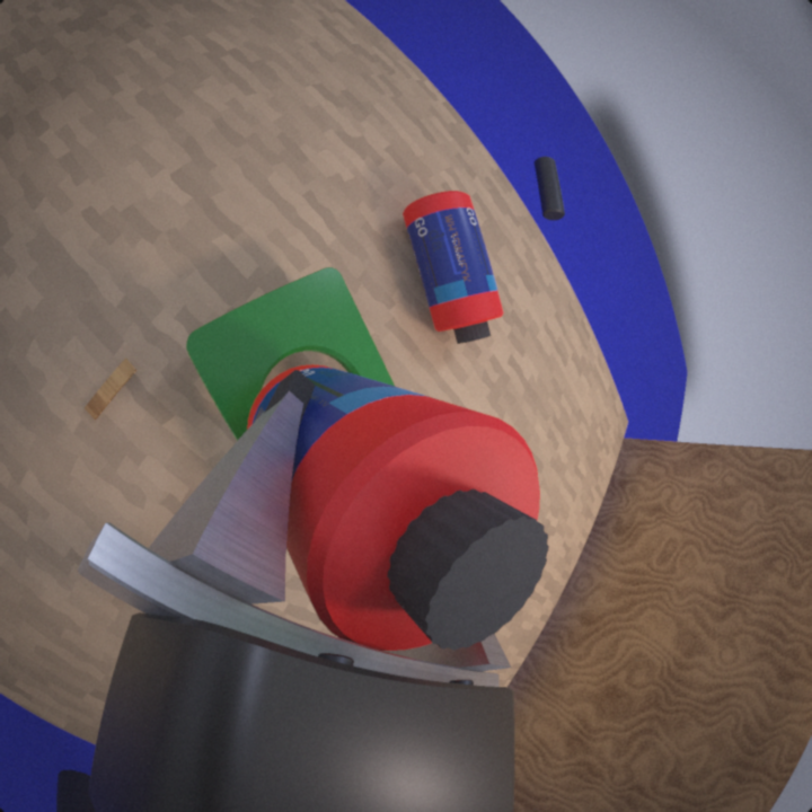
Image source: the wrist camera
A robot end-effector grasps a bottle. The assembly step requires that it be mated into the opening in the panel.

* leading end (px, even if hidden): (310,428)
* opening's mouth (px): (315,405)
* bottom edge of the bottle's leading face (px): (301,482)
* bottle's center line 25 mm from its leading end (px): (328,445)
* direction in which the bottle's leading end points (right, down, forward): [-0.50, -0.19, 0.85]
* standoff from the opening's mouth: 25.7 mm
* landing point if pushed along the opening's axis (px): (292,424)
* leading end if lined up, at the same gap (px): (336,406)
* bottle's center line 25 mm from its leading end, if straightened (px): (334,433)
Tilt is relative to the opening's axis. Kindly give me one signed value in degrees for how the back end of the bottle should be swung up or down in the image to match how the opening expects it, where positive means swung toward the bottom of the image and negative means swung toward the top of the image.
-10°
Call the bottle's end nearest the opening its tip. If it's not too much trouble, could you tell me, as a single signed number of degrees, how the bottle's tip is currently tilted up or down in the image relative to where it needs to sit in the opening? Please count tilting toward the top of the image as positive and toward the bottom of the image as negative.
+10°
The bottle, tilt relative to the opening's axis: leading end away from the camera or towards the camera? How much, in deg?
4 degrees away
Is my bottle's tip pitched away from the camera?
Yes.
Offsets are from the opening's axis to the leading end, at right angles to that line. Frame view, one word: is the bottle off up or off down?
down
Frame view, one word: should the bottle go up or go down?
up
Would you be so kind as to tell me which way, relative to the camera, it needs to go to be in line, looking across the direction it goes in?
Away from the camera
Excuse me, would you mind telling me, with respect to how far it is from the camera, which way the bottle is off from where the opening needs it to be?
Too near the camera
